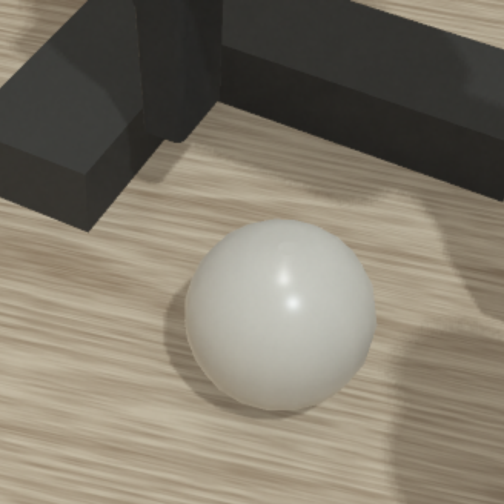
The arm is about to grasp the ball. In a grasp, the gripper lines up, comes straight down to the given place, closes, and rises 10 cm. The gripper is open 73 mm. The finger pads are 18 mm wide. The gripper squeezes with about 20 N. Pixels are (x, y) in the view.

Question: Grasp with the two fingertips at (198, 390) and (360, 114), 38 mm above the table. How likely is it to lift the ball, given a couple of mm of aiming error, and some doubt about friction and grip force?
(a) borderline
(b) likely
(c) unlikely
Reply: c
